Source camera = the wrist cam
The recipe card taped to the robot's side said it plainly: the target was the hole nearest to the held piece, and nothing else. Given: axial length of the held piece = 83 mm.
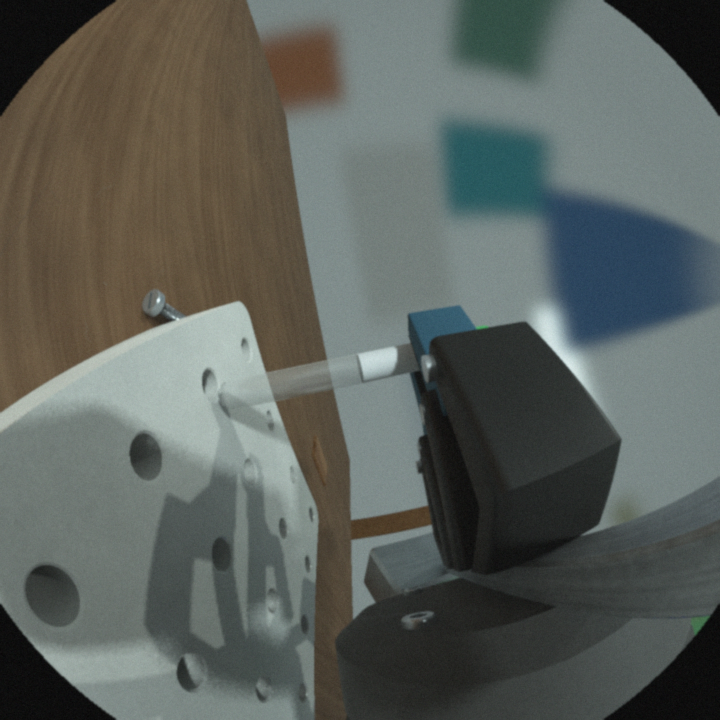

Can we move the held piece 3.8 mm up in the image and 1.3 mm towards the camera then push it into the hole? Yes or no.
No. Swing the held piece's back end 7 degrees towards the camera, pivoting on its tip. Then make that move, and guide it straight in.
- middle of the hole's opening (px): (211,385)
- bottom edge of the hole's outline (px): (214,401)
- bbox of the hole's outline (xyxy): [202, 369, 219, 401]
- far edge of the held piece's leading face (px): (222,396)
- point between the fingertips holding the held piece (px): (433,342)
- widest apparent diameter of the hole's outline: 32 px
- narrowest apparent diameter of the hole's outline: 16 px
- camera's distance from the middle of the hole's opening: 8.0 cm
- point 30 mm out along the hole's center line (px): (311,365)
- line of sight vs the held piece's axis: 67 degrees
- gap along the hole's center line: 1.1 mm
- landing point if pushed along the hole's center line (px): (216,397)
